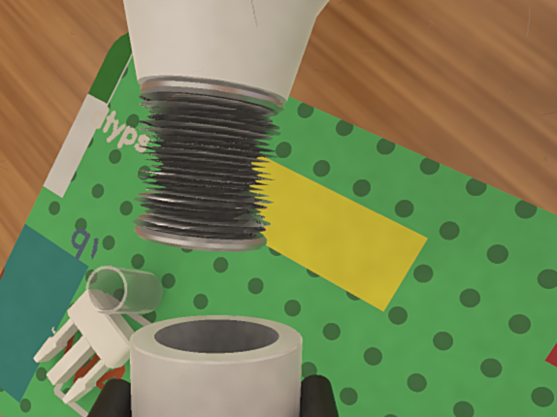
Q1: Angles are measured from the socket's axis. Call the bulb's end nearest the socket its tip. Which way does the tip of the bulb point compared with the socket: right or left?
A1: Left
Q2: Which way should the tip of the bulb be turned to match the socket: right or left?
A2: Right
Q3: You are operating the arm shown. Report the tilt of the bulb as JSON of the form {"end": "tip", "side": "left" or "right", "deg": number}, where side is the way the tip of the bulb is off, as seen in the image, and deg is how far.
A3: {"end": "tip", "side": "left", "deg": 5}
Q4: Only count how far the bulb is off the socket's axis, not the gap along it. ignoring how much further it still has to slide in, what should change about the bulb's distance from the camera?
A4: make it farther
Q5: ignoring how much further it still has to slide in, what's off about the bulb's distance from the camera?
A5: it's too close
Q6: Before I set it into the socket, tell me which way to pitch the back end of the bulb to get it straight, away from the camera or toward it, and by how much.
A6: Away from the camera by 5°
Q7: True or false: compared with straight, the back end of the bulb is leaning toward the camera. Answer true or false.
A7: true
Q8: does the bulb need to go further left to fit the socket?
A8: no
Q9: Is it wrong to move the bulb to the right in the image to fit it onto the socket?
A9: No
